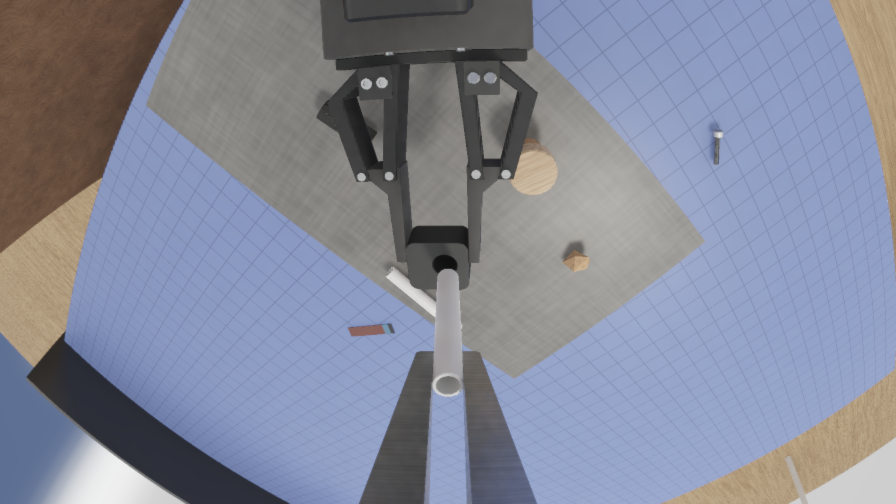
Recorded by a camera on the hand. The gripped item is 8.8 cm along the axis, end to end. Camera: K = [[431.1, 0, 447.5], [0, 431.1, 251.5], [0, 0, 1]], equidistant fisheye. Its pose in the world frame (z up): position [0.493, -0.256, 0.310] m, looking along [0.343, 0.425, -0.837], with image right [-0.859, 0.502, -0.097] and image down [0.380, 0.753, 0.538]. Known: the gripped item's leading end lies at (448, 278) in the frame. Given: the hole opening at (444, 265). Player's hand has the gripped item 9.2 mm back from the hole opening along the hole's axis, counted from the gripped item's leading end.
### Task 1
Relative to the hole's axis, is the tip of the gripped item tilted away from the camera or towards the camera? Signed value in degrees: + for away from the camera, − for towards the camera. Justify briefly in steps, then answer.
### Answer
Tip at (448, 278)
50 mm back along its center line: (448, 328)
If it were straight, that would be at (437, 344)
The difference has a component of 15.3 px towards the camera
At about 1.6 px/mm, that's 15.3 / 1.6 = 9.6 mm
Its back end leans asin(9.6 / 50) = 11° that way, so its tip points away from the camera
Final answer: 11
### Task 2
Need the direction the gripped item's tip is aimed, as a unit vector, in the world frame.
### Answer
[0.17, 0.10, -0.98]
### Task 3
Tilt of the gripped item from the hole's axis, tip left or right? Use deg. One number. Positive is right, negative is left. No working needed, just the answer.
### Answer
-4
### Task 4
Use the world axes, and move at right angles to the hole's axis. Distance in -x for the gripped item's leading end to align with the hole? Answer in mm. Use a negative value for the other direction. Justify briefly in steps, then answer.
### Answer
Move right ≈ -2.8 mm, along [-0.79, 0.62, 0.00]
Move away from the camera ≈ -1.4 mm, along [0.62, 0.79, 0.00]
x: -2.8 × -0.79 + -1.4 × 0.62 = 1.3 mm
Final answer: -1.3
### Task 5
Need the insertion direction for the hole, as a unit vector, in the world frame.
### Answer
[0.00, -0.01, -1.00]
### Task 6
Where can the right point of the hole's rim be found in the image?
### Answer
(457, 267)
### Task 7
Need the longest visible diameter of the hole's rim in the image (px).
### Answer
25 px
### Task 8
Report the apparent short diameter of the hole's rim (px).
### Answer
20 px
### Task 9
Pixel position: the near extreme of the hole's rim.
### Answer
(446, 255)
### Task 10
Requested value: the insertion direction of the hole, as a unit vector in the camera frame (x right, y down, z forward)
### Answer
[0.09, -0.54, 0.83]
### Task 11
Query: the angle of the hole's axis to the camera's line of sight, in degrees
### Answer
35 degrees
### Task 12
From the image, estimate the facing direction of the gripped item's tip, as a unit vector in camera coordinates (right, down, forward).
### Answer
[0.00, -0.39, 0.92]
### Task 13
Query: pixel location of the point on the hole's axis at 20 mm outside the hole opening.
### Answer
(441, 287)
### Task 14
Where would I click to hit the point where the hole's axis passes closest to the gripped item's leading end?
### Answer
(443, 275)
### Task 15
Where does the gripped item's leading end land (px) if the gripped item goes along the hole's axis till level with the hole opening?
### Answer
(449, 268)
